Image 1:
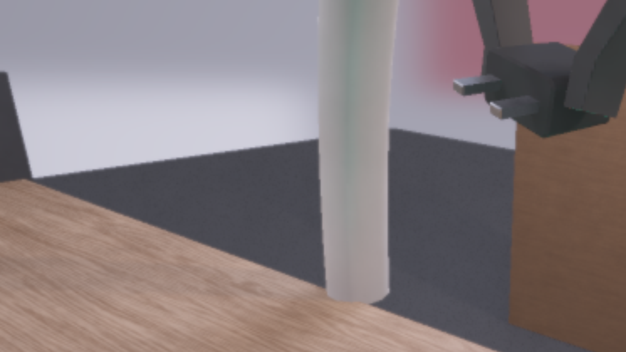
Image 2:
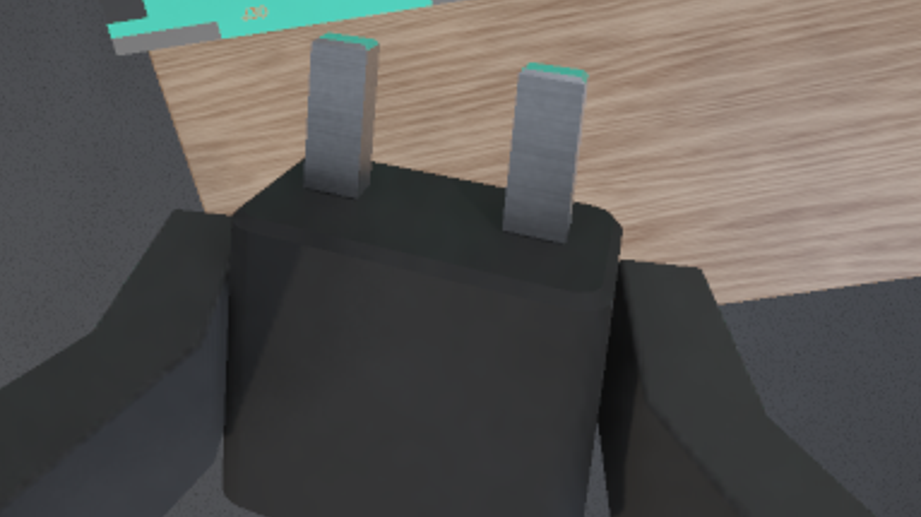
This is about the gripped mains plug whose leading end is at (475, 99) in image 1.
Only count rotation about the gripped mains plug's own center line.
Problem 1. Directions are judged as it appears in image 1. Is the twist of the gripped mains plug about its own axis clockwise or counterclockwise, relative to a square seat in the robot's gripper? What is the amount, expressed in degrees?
14 deg clockwise
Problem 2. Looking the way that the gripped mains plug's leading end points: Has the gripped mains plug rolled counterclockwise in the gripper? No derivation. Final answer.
Yes
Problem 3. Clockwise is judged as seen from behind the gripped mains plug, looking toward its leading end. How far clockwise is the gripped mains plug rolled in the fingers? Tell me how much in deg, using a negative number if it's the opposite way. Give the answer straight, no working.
-14
